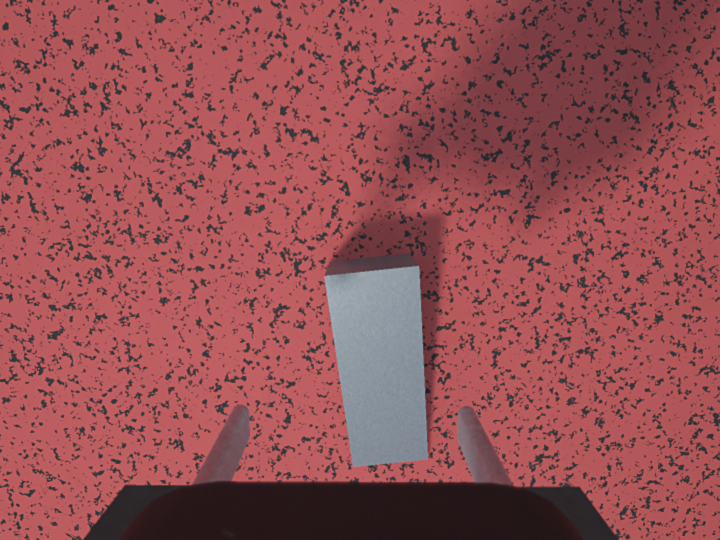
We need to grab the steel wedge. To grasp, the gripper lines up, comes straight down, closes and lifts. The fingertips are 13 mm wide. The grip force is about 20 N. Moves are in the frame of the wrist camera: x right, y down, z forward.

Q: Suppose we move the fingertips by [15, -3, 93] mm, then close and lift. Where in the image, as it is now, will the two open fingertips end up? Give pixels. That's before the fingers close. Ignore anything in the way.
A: [322, 358] and [451, 359]

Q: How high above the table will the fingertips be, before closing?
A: 14 mm

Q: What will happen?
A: It's held firmly, and lifts cleanly.
